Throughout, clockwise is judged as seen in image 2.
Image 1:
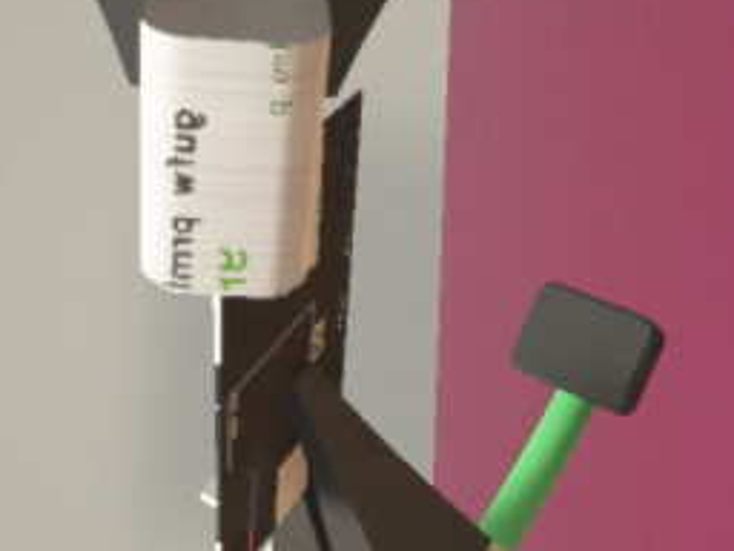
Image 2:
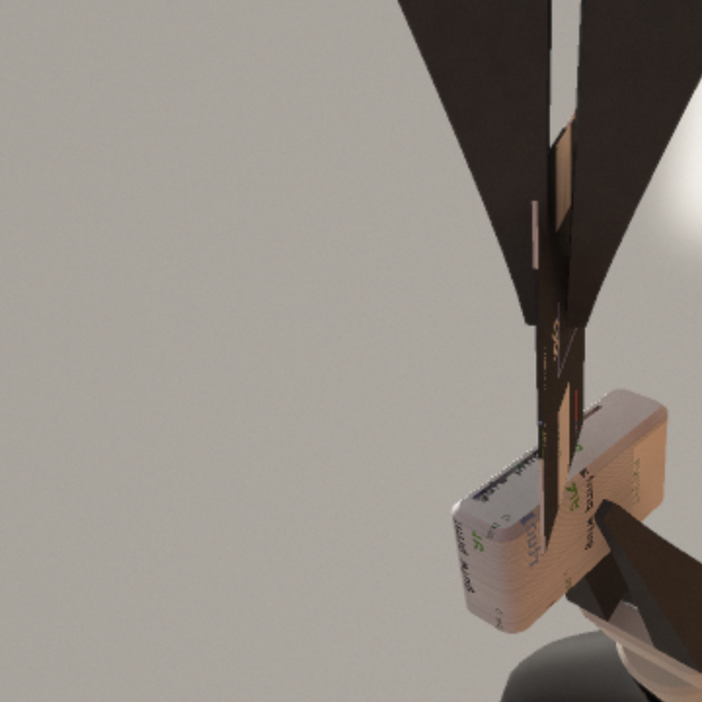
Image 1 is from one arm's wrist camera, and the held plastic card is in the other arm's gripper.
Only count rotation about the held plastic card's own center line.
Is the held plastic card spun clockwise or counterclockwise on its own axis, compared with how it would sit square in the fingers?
Clockwise

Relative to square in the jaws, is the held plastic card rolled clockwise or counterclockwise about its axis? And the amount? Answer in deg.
10.1° clockwise
